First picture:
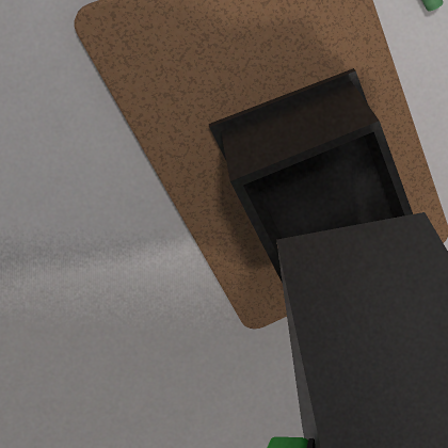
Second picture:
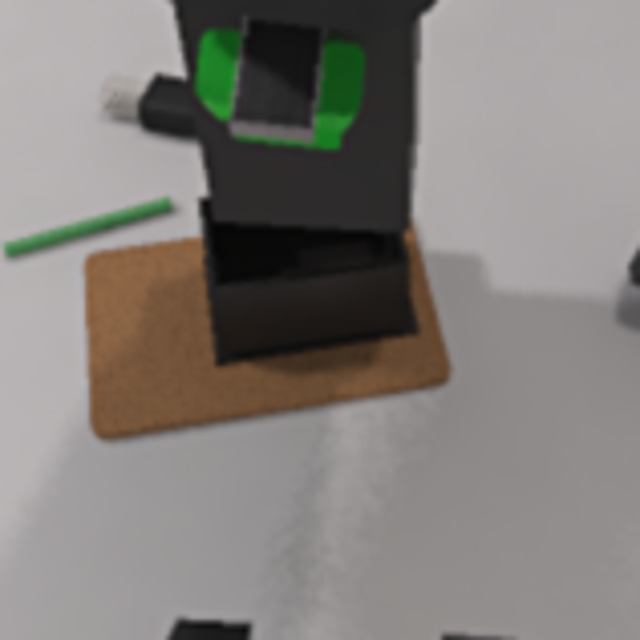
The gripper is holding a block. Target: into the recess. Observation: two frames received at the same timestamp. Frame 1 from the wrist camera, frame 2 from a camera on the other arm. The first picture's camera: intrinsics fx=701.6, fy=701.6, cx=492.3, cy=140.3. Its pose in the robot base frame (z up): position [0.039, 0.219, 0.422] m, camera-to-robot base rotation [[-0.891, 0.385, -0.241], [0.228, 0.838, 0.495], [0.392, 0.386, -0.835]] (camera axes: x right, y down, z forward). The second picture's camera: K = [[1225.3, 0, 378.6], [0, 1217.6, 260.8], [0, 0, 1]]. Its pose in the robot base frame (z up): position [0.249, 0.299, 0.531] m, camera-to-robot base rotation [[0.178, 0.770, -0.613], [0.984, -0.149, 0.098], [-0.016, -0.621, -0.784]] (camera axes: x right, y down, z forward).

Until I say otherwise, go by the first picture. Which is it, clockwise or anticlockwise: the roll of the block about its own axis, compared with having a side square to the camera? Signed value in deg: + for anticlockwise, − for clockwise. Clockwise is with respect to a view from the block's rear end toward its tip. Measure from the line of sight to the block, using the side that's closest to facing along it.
-11.0
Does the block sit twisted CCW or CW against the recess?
It sits twisted 15.0° CW.
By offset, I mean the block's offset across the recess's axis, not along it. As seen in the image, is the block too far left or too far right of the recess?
Too far left
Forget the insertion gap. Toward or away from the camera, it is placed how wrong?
Too far away from the camera
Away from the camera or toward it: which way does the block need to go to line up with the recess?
toward
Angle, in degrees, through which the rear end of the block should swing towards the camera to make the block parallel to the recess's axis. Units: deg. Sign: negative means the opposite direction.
+0.1
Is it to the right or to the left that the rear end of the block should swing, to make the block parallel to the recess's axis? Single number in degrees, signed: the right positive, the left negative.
+1.5
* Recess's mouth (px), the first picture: [347, 244]
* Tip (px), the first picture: [360, 322]
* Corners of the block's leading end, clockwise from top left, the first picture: [276, 238], [424, 211], [429, 391], [301, 426]
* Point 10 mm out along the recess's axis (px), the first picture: [357, 267]
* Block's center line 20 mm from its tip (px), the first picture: [383, 388]
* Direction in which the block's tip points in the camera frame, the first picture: [-0.37, -0.40, 0.84]
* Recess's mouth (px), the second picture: [302, 229]
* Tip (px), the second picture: [318, 182]
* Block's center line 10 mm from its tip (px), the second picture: [316, 155]
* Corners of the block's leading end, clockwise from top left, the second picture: [231, 134], [418, 145], [410, 233], [213, 221]
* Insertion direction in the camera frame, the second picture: [0.02, 0.62, 0.78]
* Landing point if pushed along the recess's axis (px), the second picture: [322, 237]
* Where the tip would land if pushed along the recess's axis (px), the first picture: [339, 267]
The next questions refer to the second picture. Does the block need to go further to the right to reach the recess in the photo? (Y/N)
N
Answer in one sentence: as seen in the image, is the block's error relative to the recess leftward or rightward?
Its error is rightward.
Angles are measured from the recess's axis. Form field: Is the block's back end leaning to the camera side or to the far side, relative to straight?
The back end leans 1.5° to the camera side.
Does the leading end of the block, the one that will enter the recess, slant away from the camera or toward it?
away
